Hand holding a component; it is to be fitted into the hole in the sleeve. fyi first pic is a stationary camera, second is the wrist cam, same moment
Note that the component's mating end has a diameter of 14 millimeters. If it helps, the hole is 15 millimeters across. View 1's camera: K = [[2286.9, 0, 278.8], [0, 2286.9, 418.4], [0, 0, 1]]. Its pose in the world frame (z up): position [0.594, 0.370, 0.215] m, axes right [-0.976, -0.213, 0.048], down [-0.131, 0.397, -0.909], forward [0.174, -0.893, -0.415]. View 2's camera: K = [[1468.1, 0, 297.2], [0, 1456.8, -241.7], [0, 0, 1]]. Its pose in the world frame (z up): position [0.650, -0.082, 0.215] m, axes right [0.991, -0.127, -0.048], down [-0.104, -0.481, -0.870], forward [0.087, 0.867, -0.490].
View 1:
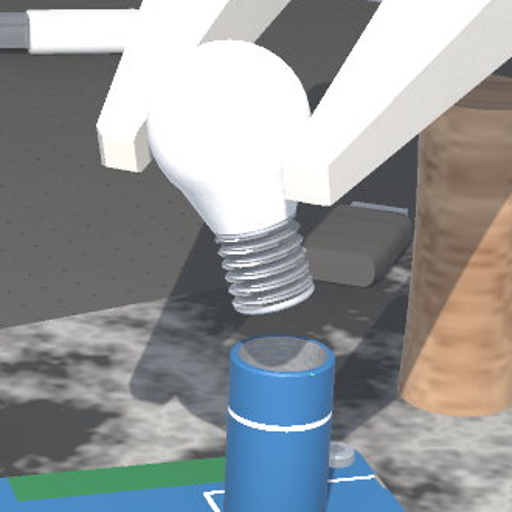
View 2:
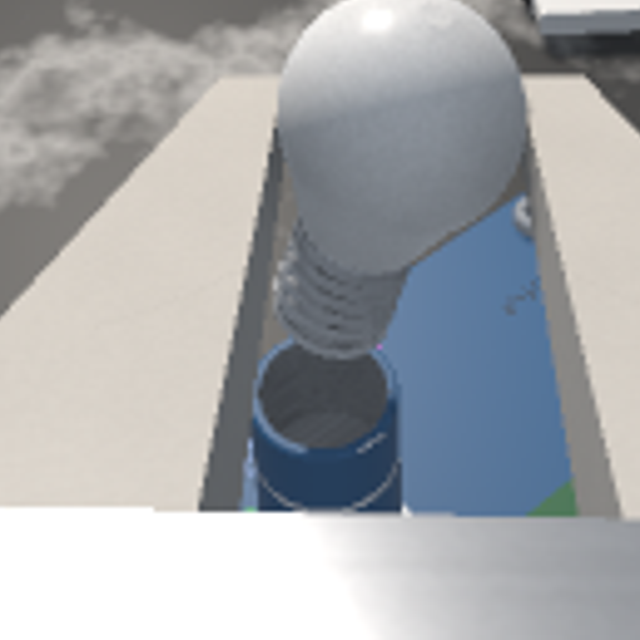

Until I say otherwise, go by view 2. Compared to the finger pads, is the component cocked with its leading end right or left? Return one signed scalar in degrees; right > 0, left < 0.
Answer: -16.6
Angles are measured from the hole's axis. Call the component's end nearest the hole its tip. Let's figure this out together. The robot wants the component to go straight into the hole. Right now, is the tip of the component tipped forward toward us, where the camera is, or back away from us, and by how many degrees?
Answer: Forward toward us, 1.9 degrees.
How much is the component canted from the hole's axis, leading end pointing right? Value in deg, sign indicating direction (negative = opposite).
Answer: -16.8
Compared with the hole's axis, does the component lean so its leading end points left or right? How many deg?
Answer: Left, 16.8°
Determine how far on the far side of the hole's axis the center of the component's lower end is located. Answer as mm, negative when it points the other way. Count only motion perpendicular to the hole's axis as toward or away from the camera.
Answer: 2.5
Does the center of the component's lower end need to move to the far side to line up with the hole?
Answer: No
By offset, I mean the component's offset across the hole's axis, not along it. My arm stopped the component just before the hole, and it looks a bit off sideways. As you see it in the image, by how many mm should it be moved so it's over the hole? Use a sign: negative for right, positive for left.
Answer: +1.1 mm
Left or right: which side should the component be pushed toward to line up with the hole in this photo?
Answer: left
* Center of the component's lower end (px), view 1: (274, 299)
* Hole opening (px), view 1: (282, 353)
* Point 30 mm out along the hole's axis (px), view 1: (292, 180)
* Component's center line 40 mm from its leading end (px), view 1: (213, 62)
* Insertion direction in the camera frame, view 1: [-0.05, 0.91, 0.42]
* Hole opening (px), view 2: (323, 390)
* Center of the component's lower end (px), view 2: (328, 311)
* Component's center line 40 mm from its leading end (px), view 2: (428, 37)
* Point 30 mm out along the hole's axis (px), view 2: (312, 204)
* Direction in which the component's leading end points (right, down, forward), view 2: [-0.24, 0.86, 0.44]
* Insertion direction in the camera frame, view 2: [0.05, 0.87, 0.49]
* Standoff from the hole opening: 10.4 mm
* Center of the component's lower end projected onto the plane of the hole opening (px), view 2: (331, 371)
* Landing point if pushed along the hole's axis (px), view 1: (271, 358)
